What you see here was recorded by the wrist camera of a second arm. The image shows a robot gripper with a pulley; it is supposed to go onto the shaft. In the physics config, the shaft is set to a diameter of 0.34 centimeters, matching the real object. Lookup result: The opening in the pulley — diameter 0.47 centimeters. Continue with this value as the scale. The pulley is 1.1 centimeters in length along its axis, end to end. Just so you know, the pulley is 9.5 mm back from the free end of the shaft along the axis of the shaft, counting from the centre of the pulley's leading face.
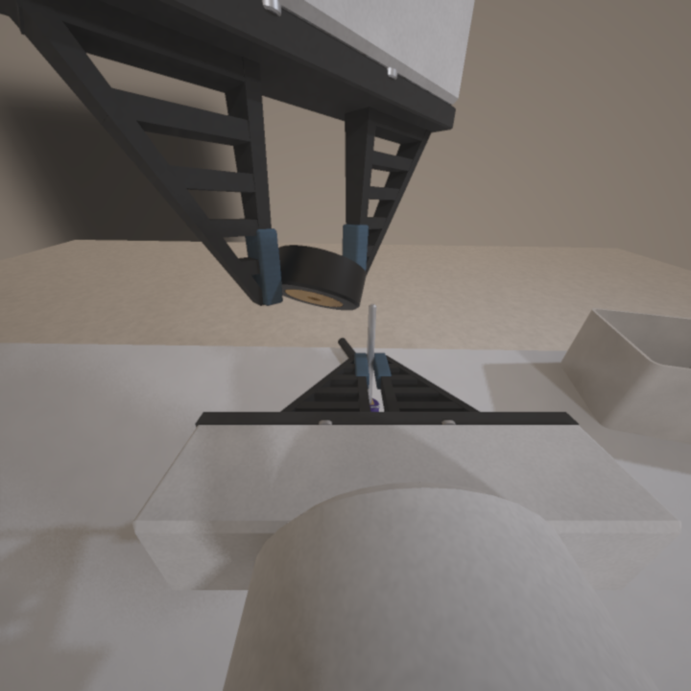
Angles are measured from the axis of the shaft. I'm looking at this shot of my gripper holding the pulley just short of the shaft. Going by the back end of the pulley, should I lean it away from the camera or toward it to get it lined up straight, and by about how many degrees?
Toward the camera, 28°

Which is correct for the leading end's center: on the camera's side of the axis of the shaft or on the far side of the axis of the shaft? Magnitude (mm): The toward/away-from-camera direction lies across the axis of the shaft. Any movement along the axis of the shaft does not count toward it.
camera's side, 24.5 mm

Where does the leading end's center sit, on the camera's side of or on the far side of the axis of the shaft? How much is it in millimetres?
camera's side, 24.5 mm

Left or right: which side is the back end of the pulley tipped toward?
Right

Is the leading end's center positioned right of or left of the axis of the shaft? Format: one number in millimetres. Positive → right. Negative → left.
-21.1

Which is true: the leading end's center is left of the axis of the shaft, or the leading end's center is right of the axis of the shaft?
left

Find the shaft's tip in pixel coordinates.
(372,304)

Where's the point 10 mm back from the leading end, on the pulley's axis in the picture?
(321,268)

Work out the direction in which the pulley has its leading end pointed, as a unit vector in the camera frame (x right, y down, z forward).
[-0.21, 0.98, -0.03]

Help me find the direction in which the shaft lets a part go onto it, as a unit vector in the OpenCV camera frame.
[0.00, 0.90, 0.44]

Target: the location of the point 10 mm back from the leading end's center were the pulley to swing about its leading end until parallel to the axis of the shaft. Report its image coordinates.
(312,266)

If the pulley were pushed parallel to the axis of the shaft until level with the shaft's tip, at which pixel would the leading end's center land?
(315,326)

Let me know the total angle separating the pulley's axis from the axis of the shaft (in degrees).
30 degrees
